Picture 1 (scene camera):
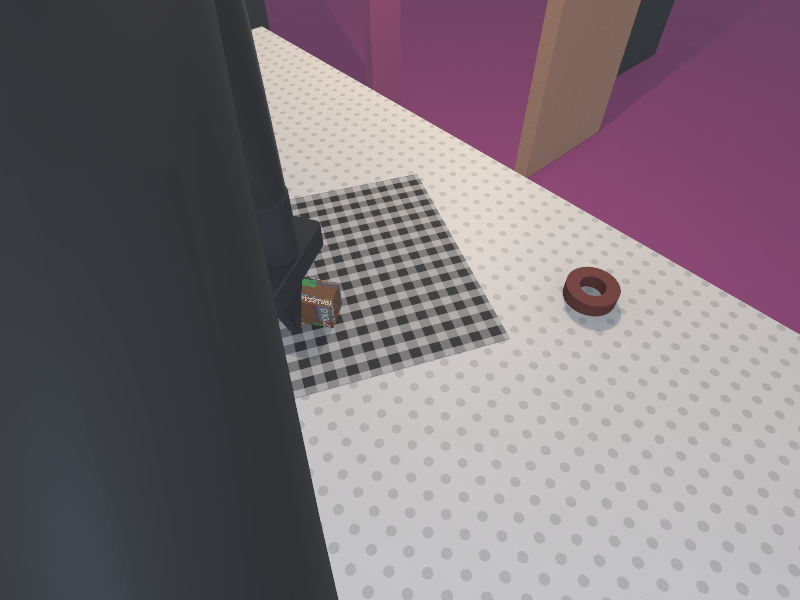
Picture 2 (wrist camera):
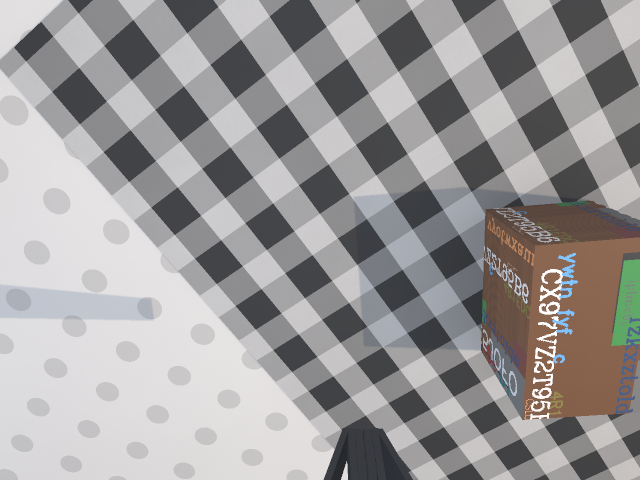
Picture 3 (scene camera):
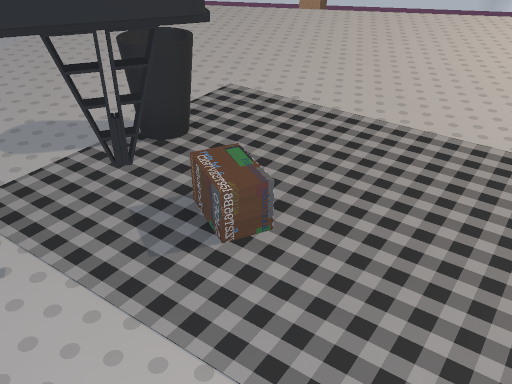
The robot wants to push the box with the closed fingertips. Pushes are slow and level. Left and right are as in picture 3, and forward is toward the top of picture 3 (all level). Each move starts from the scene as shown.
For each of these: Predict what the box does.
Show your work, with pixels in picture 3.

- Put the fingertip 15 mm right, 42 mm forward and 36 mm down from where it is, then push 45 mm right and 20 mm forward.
Center of mass: (230, 190)
Path: (166, 178) to (231, 164)
Looking along the push, its line passes 20 mm left of the center of mass.
Pushing on the left turns it clockwise.
Answer: It slides, and turns clockwise by about 45° (seen from above).

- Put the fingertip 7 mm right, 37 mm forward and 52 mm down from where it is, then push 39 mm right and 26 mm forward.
Center of mass: (230, 190)
Path: (155, 202) to (213, 183)
Looking along the push, its line passes 26 mm left of the center of mass.
Pushing on the left turns it clockwise.
Answer: It slides, and turns clockwise by about 35° (seen from above).

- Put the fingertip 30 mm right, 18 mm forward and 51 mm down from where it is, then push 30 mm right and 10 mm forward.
Center of mass: (230, 190)
Path: (183, 215) to (229, 208)
Looking along the push, its line passes 12 mm right of the center of mass.
Pushing on the right turns it counterclockwise.
Answer: It slides, and turns counterclockwise by about 30° (seen from above).

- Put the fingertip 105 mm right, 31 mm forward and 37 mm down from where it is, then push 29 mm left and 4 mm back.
Center of mass: (230, 190)
Path: (295, 188) to (253, 191)
Looking along the push, its line passes 16 mm left of the center of mass.
Pushing on the left turns it clockwise.
Answer: It slides, and turns clockwise by about 20° (seen from above).

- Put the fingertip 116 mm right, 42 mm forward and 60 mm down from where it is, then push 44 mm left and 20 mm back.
Center of mass: (230, 190)
Path: (307, 207) to (246, 224)
Looking along the push, its line passes 22 mm left of the center of mass.
Pushing on the left turns it clockwise.
Answer: It slides, and turns clockwise by about 40° (seen from above).

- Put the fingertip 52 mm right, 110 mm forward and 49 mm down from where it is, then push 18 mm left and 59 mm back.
Center of mass: (230, 190)
Path: (224, 151) to (196, 188)
Looking along the push, its line passes 28 mm right of the center of mass.
Pushing on the right turns it counterclockwise.
Answer: It slides, and turns counterclockwise by about 15° (seen from above).

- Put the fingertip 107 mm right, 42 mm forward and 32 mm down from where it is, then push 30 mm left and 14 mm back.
Center of mass: (230, 190)
Path: (297, 174) to (254, 184)
Looking along the push, its line passes 18 mm left of the center of mass.
Pushing on the left turns it clockwise.
Answer: It slides, and turns clockwise by about 20° (seen from above).
